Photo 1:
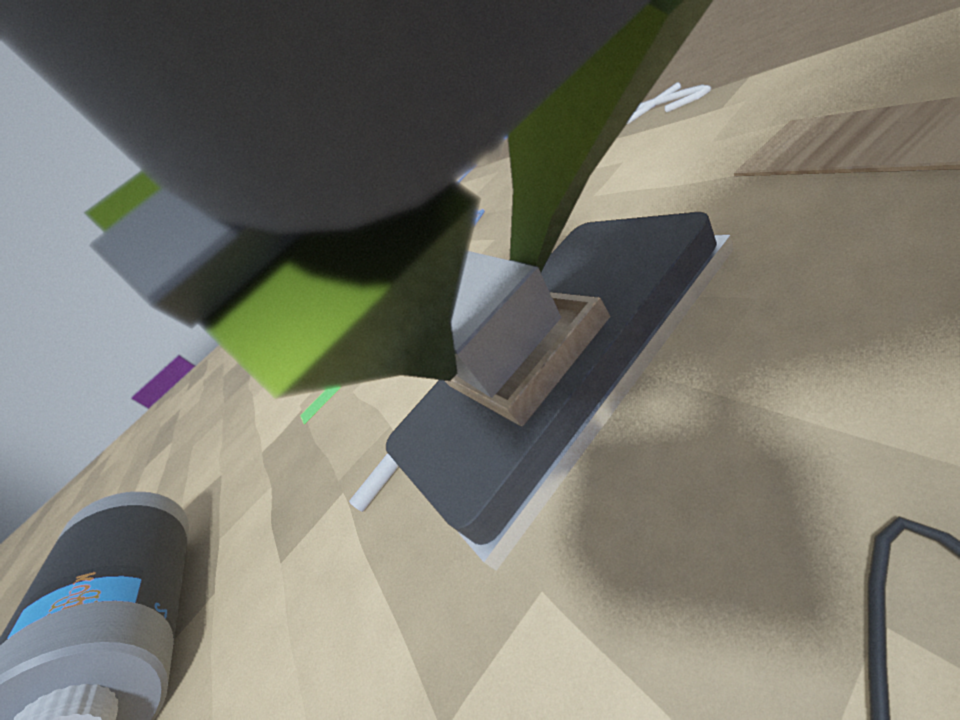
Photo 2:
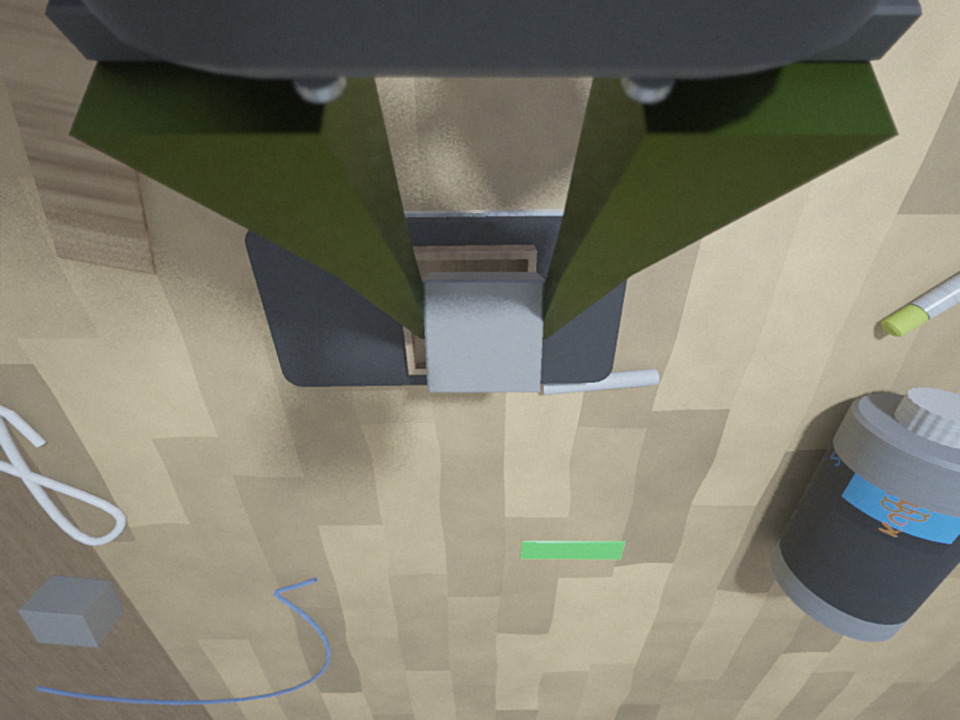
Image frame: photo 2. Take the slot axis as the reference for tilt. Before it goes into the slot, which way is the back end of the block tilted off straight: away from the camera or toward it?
The back end is tilted 11° toward the camera.
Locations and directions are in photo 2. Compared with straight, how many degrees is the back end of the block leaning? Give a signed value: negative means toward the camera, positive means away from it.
-11°
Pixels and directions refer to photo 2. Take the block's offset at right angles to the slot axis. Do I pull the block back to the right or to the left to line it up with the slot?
left
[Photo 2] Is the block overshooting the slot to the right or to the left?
right
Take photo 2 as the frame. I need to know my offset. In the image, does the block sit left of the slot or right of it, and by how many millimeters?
Right of it, 6 mm
